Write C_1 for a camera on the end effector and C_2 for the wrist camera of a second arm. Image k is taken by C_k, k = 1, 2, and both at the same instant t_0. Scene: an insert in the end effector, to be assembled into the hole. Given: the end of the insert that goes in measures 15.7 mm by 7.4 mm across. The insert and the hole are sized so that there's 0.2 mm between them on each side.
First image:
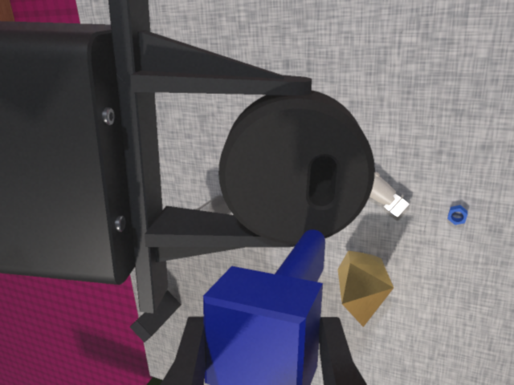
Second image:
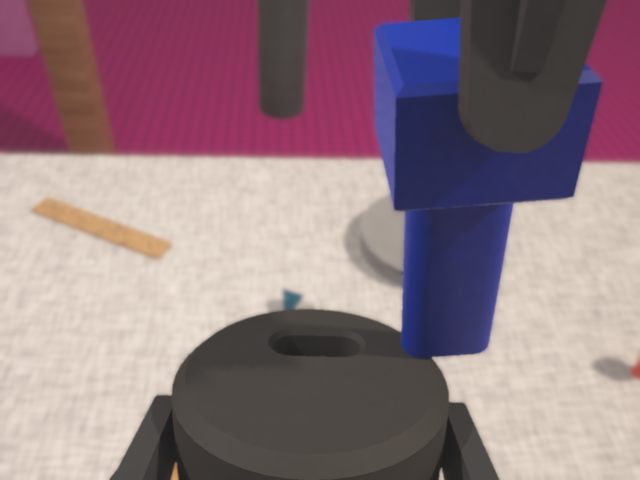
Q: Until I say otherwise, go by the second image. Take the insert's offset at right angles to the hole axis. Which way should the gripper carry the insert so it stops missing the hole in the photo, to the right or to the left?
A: It should carry it to the left.
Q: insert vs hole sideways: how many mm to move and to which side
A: 22.8 mm, left
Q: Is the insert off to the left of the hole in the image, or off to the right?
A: It's off to the right.
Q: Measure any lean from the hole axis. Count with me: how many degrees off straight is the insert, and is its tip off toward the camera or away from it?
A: 18 degrees, away from the camera.
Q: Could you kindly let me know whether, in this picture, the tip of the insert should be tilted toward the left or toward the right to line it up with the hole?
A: The tip should be tilted toward the left.
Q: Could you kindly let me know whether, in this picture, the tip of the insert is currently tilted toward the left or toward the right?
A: The tip is tilted toward the right.
